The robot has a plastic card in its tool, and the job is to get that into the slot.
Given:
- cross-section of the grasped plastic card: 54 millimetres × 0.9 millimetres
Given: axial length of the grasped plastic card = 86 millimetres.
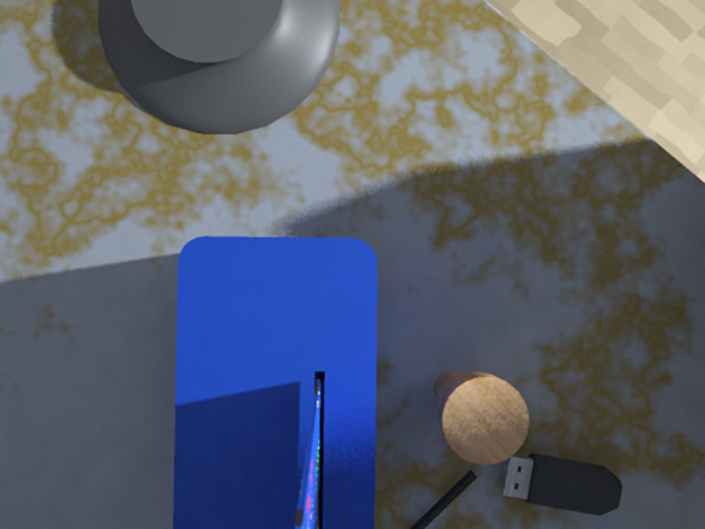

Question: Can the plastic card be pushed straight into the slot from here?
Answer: Yes. It's lined up and straight, so slide it straight in.
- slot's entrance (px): (318, 468)
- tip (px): (317, 475)
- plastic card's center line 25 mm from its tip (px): (314, 517)
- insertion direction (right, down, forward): [-0.02, 0.02, 1.00]
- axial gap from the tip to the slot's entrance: 3.2 mm
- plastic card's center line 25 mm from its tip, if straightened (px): (313, 518)
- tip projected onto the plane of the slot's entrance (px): (317, 471)
